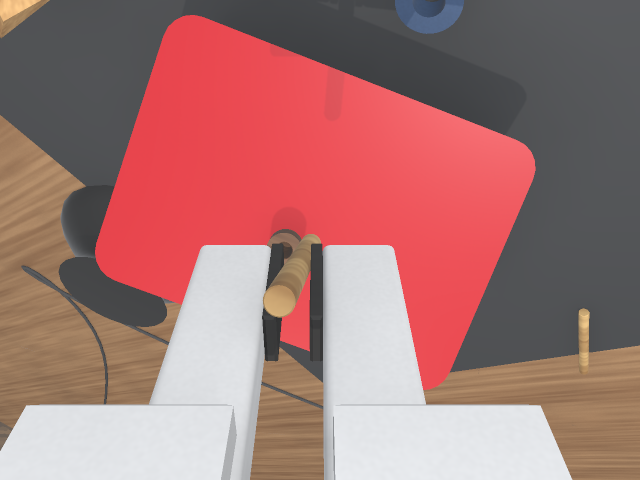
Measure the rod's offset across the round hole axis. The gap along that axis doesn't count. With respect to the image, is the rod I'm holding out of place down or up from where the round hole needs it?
up
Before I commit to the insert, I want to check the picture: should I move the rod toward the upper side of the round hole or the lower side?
Move it toward the lower side in the picture.
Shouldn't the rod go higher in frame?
No
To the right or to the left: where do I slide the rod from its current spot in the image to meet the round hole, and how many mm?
To the left, 8.0 mm
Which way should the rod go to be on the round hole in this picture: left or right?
left
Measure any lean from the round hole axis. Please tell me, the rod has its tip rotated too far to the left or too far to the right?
Too far to the right.
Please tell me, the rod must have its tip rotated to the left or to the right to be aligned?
To the left.
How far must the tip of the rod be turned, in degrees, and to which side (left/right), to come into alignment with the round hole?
4 degrees, left
